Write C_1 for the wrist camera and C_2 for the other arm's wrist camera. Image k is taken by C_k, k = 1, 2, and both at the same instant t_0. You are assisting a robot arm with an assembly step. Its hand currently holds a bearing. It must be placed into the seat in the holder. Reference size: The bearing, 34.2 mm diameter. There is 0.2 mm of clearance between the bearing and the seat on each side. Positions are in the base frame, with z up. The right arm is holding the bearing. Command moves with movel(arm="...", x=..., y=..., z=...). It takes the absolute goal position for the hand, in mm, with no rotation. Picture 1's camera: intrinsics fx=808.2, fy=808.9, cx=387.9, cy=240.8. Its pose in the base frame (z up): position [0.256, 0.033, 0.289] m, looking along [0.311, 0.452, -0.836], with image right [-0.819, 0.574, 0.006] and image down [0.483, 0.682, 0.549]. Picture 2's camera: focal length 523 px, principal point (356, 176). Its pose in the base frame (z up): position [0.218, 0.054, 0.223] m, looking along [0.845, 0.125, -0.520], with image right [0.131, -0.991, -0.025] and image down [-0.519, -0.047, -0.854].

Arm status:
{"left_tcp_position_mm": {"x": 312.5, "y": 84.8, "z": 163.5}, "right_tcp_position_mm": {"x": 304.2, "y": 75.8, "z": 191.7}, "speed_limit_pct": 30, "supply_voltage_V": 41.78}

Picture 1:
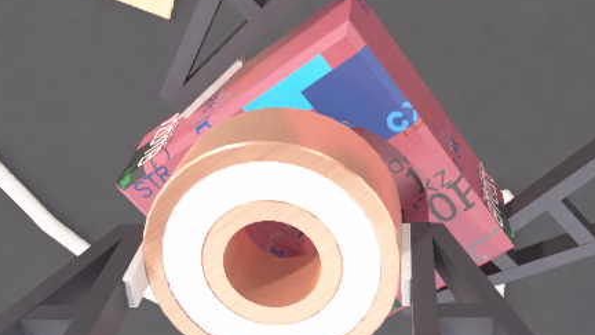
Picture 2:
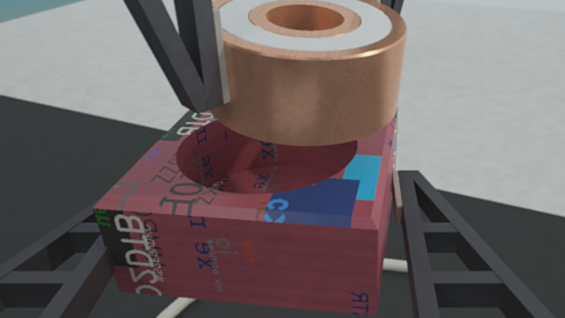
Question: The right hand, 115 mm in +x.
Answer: movel(arm="right", x=419.2, y=75.8, z=191.7)

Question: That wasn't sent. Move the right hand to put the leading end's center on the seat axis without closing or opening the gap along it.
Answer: movel(arm="right", x=304.0, y=83.3, z=191.9)

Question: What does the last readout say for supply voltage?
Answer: 41.78 V
